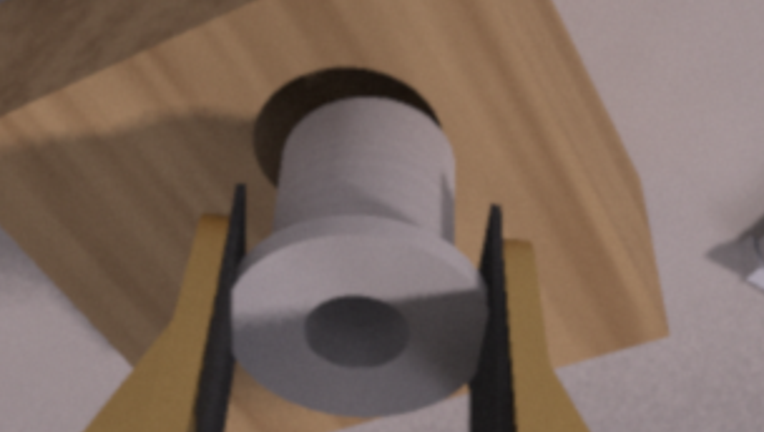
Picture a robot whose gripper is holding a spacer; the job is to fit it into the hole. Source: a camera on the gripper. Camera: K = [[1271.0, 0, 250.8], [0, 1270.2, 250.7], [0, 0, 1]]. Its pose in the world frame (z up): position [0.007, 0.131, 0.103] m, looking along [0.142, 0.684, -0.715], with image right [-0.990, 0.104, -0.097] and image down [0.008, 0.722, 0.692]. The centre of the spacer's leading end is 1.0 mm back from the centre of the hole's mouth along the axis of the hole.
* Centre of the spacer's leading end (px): (367, 167)
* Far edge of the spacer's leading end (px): (363, 230)
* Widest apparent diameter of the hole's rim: 191 px
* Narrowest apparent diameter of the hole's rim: 147 px
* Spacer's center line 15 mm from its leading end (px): (358, 297)
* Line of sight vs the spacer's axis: 40°
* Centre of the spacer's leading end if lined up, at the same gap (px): (346, 152)
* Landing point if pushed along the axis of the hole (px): (368, 159)
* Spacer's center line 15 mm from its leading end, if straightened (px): (361, 299)
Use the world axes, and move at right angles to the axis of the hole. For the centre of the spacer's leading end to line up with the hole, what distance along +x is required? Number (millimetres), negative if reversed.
1.6
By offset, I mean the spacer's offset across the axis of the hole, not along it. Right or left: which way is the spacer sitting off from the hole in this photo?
right
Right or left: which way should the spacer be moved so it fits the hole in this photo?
left
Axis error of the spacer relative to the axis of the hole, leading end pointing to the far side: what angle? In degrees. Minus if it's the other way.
1
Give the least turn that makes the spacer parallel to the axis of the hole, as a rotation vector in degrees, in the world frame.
[-1, -1, 0]
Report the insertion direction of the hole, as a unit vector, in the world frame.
[0.00, 0.00, -1.00]
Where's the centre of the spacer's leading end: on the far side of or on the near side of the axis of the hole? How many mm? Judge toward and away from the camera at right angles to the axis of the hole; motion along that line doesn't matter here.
Far side, 1.4 mm
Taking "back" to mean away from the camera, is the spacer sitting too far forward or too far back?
too far back
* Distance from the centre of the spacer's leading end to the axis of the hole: 2.2 mm
